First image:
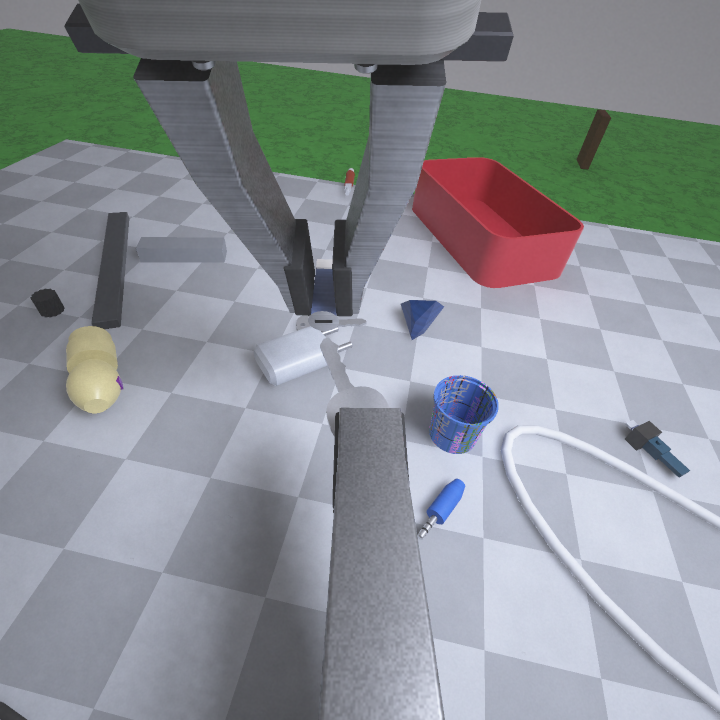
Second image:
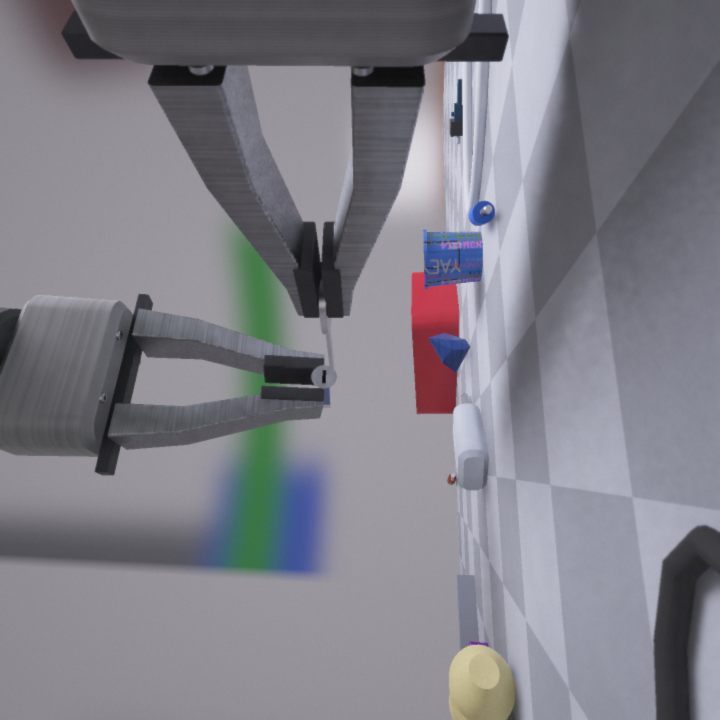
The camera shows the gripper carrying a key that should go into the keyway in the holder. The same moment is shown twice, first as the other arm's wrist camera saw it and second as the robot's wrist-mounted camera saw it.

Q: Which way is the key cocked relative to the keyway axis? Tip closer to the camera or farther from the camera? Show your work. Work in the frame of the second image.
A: If it were straight, the key would be seen about 24° from end-on
It's seen about 46° from end-on
Its tail end leans 46 - 24 = 22° farther from the camera, so its tip points closer to the camera
=> Closer
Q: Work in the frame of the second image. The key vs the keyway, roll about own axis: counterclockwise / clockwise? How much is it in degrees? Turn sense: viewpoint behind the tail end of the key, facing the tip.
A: 2 deg clockwise
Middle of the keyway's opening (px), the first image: [323, 321]
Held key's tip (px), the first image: [326, 339]
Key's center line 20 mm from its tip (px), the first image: [341, 374]
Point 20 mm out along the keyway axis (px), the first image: [320, 359]
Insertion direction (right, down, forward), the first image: [0.01, -0.83, 0.55]
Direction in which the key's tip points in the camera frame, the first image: [-0.36, -0.75, 0.56]
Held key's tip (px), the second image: [332, 369]
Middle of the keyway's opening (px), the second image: [324, 376]
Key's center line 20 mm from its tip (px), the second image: [329, 340]
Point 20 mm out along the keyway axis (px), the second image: [322, 360]
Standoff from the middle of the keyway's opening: 6.4 mm
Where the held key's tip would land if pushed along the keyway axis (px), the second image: [332, 374]
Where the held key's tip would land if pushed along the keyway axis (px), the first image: [327, 328]
